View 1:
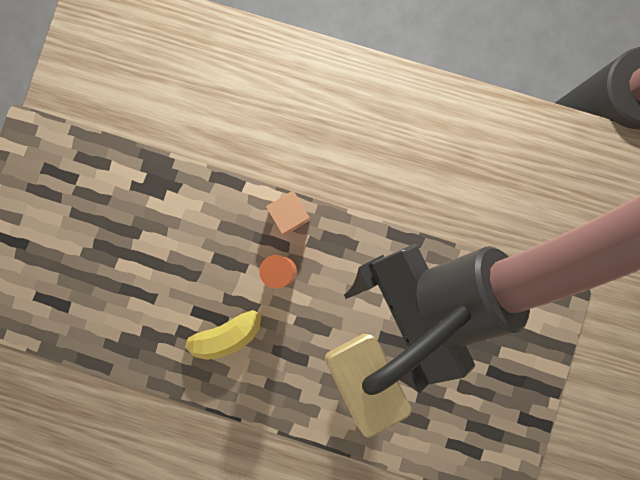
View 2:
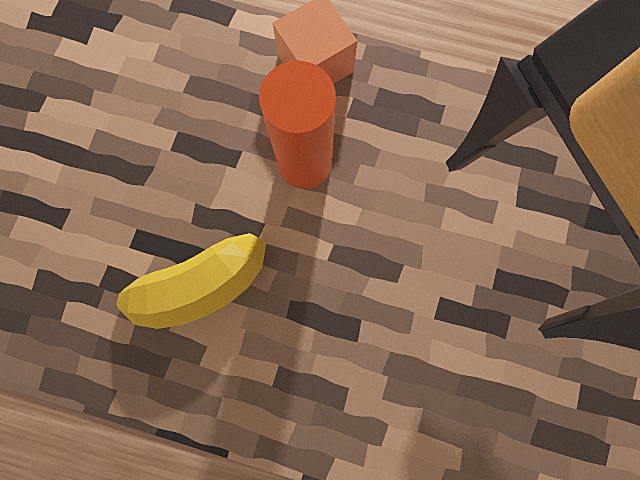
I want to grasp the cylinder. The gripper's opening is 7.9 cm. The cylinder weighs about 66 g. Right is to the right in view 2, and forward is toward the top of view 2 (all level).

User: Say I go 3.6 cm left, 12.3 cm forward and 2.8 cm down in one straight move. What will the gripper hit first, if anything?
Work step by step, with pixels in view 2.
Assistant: Path of the gripper's tip: (497, 245) to (401, 33)
Height above the table: 6.3 cm to 3.4 cm
Nothing is in the way.
Answer: Nothing
